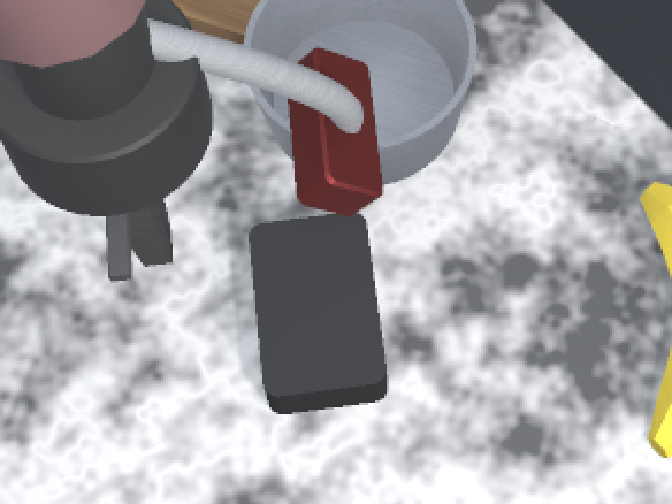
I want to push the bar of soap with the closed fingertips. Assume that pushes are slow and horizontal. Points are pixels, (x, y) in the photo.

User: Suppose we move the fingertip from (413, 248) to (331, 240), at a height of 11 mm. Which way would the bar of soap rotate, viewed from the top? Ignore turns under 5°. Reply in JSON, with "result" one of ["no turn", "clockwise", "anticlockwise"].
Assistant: {"result": "anticlockwise"}
